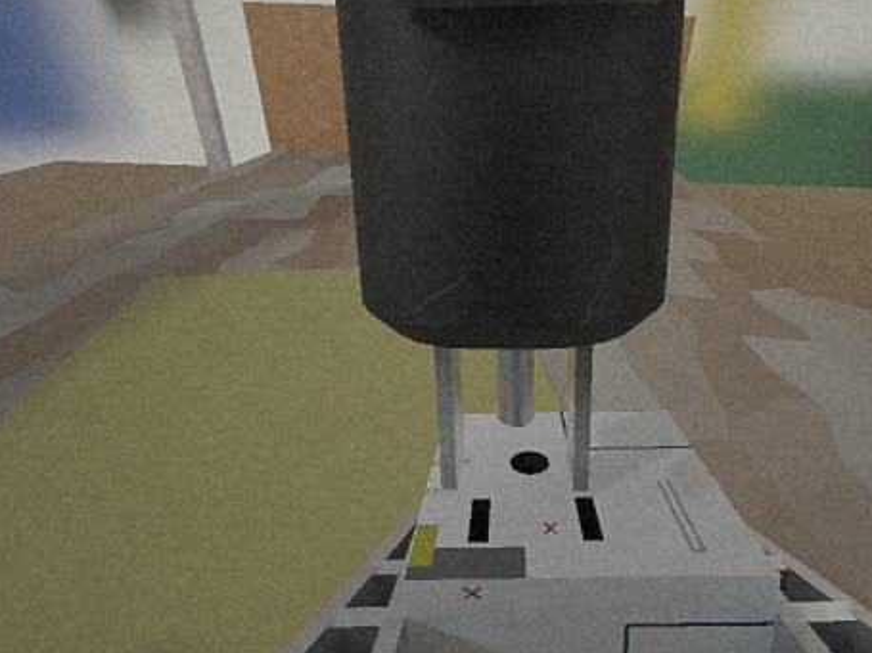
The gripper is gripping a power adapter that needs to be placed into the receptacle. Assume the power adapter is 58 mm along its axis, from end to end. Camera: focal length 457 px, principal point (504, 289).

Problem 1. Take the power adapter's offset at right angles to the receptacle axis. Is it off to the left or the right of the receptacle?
left

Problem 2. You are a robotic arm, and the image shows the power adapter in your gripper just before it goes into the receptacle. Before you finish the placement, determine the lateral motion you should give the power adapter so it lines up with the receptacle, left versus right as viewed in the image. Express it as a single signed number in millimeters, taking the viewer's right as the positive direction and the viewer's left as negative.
+1.9 mm

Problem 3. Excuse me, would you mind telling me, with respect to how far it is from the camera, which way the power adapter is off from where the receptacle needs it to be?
Too near the camera

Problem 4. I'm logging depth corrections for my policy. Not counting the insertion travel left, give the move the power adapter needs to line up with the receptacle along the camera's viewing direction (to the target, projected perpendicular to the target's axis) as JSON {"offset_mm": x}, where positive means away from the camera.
{"offset_mm": 4.3}
